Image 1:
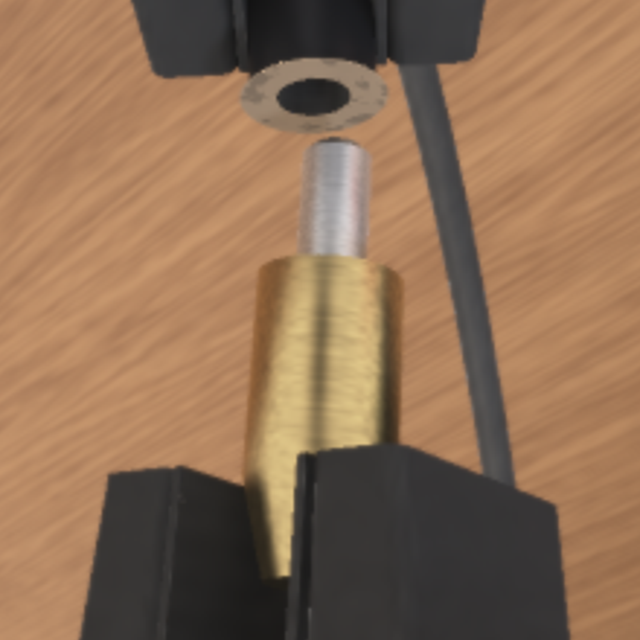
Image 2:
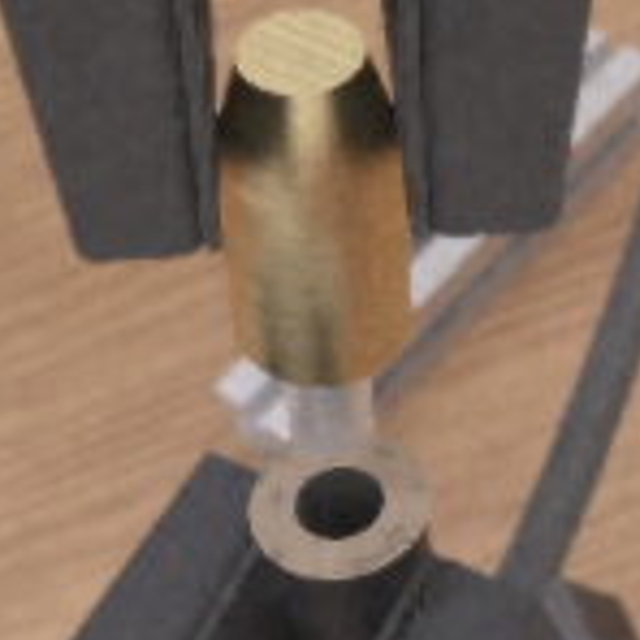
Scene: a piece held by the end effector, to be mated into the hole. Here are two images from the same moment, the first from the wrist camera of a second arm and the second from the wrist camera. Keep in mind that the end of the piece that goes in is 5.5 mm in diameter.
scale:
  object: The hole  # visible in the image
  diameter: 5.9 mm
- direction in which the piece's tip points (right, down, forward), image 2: [0.13, 0.76, 0.63]
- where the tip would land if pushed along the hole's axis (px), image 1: (335,112)
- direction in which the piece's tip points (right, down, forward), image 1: [0.09, -0.86, 0.50]
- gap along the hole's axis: 3.2 mm
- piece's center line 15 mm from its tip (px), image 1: (327,331)

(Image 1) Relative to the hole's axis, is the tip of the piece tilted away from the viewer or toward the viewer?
toward

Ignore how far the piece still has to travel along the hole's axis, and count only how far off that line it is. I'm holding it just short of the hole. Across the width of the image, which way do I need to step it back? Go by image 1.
To the left.

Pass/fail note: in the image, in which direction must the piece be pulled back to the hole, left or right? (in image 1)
Left

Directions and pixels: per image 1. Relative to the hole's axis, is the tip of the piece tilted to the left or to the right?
right
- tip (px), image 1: (337,147)
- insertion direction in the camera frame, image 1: [0.00, -0.82, 0.58]
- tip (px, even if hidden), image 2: (331,433)
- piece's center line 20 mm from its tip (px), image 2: (313,215)

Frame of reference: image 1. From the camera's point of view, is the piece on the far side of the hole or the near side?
The far side

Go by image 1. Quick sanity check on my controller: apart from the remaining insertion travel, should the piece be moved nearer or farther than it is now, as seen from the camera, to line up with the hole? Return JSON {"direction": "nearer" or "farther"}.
{"direction": "nearer"}
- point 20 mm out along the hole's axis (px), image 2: (279,295)
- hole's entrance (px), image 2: (339,502)
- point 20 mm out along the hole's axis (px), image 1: (326,337)
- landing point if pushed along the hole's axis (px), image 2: (340,464)
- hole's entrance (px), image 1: (313,96)

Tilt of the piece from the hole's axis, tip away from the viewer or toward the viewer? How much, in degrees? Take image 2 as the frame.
1 degree away
